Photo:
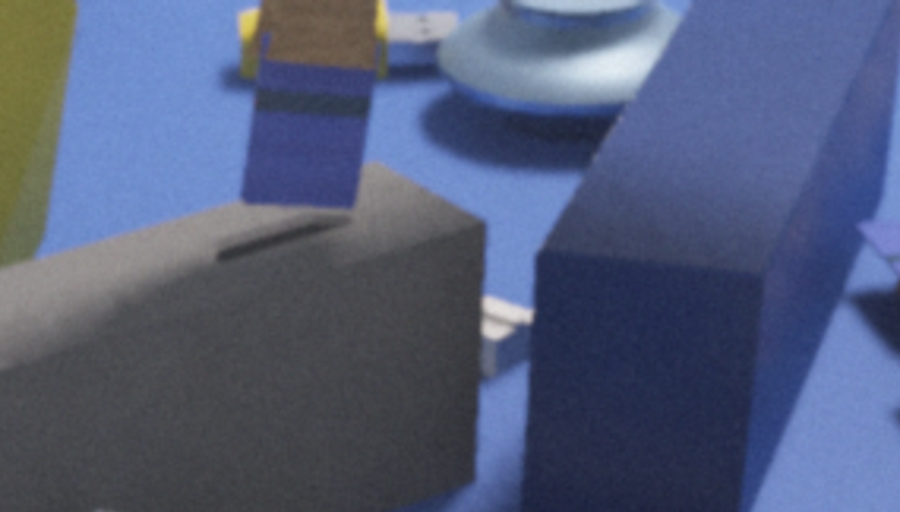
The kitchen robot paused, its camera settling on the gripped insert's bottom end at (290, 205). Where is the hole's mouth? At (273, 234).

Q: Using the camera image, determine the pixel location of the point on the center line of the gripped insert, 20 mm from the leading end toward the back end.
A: (315, 34)
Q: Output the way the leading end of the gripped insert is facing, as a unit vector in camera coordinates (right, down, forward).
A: [-0.11, 0.95, 0.29]
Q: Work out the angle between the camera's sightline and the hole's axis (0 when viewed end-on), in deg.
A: 66 deg
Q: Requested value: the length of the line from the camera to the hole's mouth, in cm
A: 36.1 cm
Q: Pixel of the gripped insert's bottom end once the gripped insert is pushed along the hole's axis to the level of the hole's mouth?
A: (290, 247)
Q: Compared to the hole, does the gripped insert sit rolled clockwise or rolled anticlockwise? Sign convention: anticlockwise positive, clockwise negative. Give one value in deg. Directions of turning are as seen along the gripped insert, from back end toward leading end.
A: 5
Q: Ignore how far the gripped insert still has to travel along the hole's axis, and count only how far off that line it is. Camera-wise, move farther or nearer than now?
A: Farther
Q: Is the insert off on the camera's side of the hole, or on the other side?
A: the camera's side
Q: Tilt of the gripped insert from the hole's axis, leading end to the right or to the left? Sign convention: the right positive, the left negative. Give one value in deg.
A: -8
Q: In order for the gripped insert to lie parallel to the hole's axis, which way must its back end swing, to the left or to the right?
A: Left
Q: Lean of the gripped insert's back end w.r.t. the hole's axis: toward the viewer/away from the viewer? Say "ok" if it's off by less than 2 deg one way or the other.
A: Away
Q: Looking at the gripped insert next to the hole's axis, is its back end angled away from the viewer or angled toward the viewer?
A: Away
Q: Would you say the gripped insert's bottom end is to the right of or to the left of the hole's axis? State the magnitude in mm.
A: Right, 2.0 mm
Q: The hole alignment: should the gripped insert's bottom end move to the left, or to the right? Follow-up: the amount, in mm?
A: Left, 2.0 mm
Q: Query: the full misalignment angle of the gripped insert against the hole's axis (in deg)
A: 20 deg
